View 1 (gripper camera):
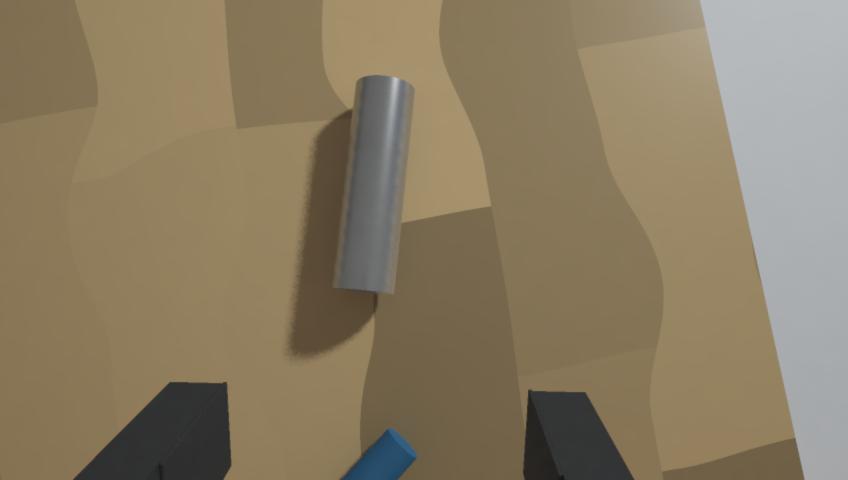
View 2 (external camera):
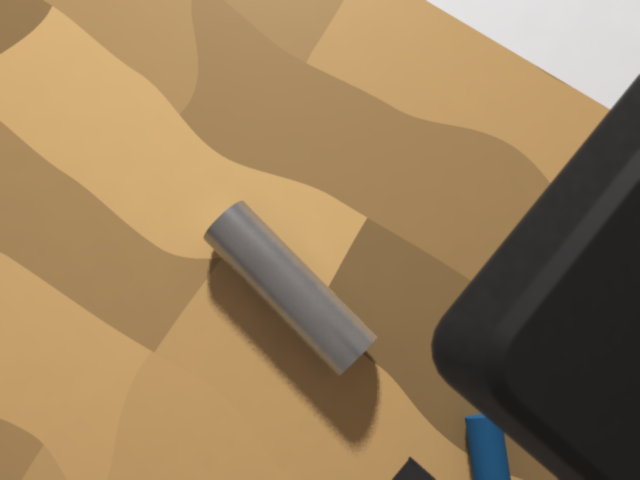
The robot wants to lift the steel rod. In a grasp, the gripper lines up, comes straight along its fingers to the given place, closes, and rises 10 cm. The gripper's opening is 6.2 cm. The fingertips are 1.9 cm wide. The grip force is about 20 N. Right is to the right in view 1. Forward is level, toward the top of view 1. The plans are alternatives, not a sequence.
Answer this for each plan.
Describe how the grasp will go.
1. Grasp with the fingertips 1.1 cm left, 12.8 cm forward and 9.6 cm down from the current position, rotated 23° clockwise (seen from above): It slips out as the fingers close.
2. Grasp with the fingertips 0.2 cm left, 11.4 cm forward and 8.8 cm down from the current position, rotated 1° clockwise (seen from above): The fingers miss it, and close on air.
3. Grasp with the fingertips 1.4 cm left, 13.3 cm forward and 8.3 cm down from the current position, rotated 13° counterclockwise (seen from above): The fingers miss it, and close on air.
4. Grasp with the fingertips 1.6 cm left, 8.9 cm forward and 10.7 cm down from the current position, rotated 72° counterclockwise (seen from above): A finger hits the steel rod on the way in.
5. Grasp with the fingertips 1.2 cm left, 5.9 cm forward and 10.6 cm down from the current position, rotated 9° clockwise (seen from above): It's held firmly, and lifts cleanly.
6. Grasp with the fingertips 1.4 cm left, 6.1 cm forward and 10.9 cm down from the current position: It's held firmly, and lifts cleanly.
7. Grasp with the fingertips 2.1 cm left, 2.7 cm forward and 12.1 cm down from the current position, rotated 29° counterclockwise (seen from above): A finger hits the table on the way in.
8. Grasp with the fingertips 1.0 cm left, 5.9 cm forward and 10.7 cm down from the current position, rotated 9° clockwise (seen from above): It's held firmly, and lifts cleanly.
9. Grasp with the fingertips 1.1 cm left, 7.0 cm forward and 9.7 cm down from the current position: It slips out of the fingers as they lift.
